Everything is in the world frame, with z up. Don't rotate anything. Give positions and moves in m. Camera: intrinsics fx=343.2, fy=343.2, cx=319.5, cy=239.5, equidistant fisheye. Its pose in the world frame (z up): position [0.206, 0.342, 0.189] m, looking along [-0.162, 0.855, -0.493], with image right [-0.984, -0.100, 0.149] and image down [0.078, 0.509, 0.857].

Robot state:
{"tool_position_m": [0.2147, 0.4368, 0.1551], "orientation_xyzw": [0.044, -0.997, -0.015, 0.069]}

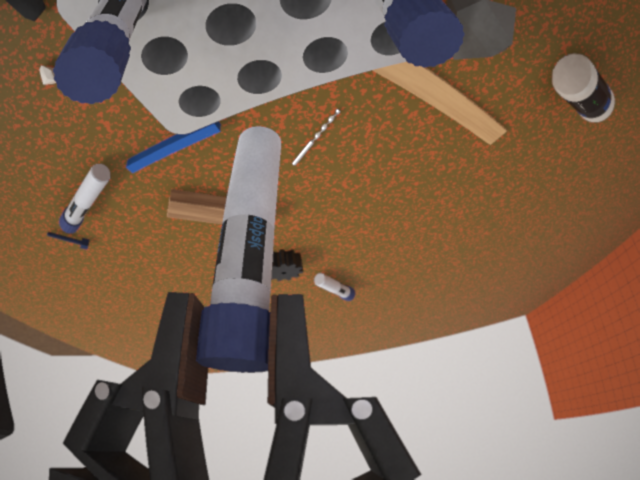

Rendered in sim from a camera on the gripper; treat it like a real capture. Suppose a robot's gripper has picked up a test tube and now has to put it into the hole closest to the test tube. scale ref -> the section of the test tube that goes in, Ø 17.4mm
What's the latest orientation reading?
[0.044, -0.997, -0.015, 0.069]
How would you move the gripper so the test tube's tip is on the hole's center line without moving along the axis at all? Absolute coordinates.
[0.2123, 0.4330, 0.1554]
